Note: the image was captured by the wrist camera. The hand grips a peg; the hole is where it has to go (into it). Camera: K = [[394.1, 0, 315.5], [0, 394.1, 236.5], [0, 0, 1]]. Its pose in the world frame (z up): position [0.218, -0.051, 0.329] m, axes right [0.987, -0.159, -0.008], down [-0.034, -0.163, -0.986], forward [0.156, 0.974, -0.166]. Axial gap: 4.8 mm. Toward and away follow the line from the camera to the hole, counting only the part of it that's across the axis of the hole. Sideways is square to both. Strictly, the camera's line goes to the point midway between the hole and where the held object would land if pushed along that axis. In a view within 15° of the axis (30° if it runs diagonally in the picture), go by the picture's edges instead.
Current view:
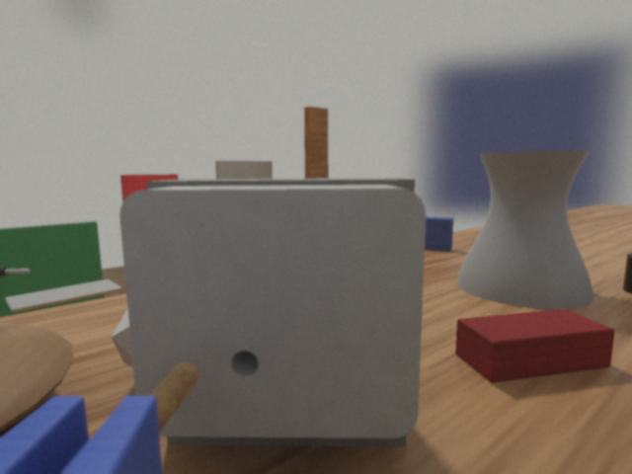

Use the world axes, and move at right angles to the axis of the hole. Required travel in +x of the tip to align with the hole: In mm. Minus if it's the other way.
12.0
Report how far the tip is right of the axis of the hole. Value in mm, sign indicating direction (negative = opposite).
-10.8
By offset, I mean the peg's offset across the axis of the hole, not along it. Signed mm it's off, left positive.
10.8 mm
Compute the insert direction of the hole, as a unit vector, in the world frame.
[0.18, 0.98, 0.00]
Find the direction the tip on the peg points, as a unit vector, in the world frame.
[0.29, 0.95, 0.06]
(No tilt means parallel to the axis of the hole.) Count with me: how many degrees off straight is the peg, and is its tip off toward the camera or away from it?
6 degrees, toward the camera.
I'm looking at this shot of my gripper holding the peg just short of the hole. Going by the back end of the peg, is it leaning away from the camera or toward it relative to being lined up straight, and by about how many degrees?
Away from the camera, 6°
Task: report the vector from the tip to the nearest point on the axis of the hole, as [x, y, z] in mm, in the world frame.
[12.0, -2.2, -0.3]
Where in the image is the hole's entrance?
[244, 363]
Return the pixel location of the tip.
[187, 372]
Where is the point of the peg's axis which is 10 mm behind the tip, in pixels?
[166, 399]
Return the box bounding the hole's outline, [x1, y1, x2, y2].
[231, 350, 258, 376]
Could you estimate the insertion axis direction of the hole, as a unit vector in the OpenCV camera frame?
[0.02, -0.17, 0.99]
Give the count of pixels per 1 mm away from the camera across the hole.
3.8
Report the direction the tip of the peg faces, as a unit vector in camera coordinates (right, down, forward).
[0.14, -0.22, 0.96]
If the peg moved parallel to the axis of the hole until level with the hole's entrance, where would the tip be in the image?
[194, 362]
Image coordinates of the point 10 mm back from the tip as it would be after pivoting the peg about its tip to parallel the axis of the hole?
[171, 396]
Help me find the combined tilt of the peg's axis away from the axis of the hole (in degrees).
7 deg
